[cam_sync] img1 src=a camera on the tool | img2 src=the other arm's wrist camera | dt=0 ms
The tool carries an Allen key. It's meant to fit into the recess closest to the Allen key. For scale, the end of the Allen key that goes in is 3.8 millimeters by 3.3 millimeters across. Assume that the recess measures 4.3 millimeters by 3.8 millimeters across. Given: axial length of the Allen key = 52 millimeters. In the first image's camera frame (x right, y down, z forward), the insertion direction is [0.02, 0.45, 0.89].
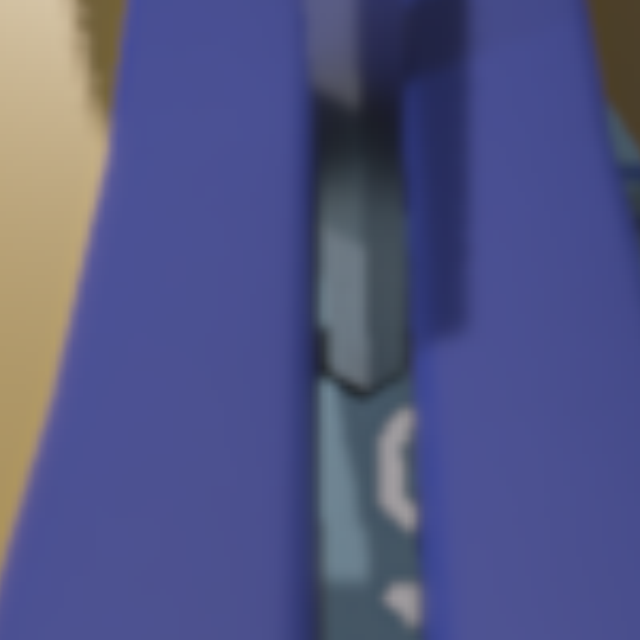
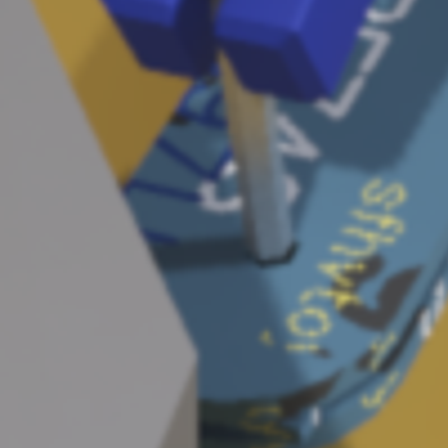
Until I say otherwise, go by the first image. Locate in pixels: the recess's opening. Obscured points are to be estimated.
(362, 352)

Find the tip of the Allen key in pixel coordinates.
(367, 351)

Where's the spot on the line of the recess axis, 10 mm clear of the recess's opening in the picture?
(359, 277)

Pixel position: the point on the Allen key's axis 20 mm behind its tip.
(361, 190)

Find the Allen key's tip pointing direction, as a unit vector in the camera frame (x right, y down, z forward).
[0.03, 0.45, 0.89]

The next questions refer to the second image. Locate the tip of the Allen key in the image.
(269, 246)

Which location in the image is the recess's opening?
(272, 248)

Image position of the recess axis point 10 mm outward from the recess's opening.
(259, 154)

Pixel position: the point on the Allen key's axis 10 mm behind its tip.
(257, 152)

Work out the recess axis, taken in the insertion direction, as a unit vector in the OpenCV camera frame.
[0.13, 0.74, 0.66]

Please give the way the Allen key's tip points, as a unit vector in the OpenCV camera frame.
[0.13, 0.74, 0.66]

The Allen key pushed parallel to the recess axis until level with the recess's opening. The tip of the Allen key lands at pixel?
(269, 247)

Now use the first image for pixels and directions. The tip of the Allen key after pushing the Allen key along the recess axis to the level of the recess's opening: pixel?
(367, 352)

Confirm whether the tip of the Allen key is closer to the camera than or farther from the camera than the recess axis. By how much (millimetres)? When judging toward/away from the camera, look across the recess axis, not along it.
0 mm
